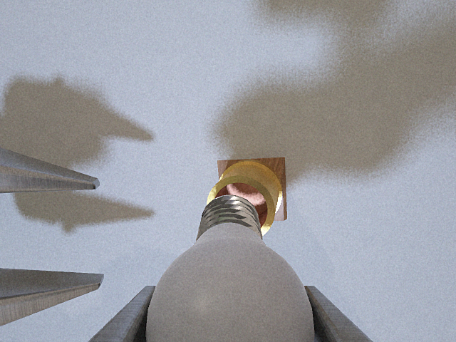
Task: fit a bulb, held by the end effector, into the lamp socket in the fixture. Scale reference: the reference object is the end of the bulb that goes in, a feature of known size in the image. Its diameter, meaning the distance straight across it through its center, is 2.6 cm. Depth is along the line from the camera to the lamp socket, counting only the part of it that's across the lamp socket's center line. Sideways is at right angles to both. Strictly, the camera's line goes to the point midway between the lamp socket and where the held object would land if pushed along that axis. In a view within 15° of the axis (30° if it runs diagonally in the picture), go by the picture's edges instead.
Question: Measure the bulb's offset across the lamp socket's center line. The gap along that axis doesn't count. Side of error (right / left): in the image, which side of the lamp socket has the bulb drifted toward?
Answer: Left
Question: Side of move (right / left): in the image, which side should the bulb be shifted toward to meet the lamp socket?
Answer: Right
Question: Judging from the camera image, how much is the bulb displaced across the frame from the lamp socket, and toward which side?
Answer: 1.7 mm toward the left
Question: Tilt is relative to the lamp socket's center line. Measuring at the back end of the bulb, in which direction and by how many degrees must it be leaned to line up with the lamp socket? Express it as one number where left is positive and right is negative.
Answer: +15°
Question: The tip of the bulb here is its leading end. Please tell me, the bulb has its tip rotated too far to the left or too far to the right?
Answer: Too far to the left.
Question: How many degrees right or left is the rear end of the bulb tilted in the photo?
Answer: 15° right.
